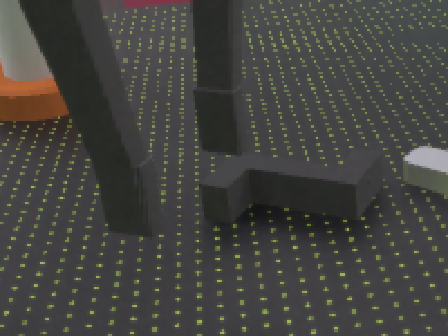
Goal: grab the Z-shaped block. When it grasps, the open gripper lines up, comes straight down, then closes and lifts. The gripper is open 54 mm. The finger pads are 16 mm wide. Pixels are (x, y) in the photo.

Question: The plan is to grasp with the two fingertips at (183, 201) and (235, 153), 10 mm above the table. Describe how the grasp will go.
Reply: It slips out as the fingers close.
